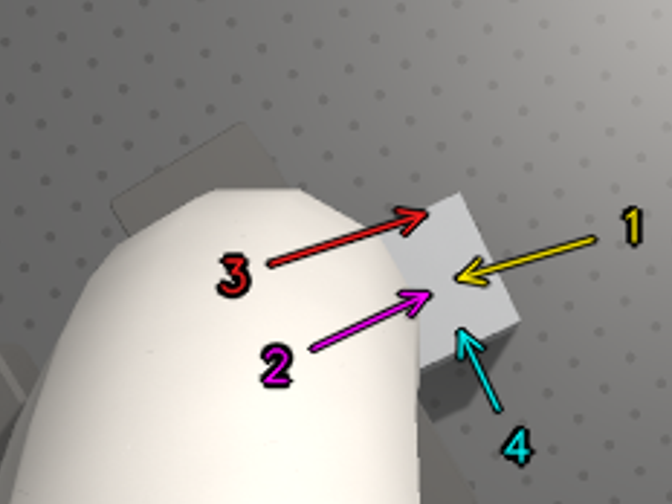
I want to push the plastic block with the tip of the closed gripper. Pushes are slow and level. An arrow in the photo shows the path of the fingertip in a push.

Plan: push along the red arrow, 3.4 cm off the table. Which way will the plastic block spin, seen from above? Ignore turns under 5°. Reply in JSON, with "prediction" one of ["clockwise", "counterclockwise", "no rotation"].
{"prediction": "clockwise"}

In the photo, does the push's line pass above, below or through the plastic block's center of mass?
Above it

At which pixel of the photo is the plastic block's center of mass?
(438, 287)

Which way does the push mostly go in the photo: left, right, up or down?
right

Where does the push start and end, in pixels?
From (270, 263) to (422, 214)
